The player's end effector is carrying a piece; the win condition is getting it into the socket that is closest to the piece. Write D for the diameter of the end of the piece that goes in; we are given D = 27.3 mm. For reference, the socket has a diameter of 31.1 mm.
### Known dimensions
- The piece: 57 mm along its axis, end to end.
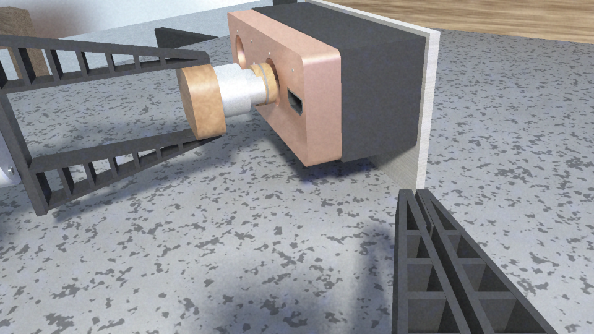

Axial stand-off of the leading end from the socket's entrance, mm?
2.3 mm
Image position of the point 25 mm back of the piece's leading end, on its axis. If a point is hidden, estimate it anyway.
(234, 89)
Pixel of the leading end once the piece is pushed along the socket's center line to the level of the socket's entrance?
(273, 82)
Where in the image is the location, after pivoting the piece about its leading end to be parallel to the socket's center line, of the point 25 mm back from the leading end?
(233, 89)
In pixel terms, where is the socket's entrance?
(272, 82)
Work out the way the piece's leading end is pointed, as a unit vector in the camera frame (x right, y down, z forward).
[0.93, -0.24, 0.30]
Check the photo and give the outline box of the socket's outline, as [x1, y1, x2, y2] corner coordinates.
[265, 59, 279, 105]
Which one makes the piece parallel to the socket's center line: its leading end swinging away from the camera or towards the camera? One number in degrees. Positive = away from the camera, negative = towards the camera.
-1
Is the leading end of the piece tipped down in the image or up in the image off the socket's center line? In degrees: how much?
1° up
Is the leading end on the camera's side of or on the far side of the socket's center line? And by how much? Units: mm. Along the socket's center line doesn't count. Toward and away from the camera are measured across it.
Unclear from this view: somewhere between 5.0 mm to the camera's side and 6.0 mm to the far side. I'd look again from closer, or from another side.
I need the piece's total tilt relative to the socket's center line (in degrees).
2
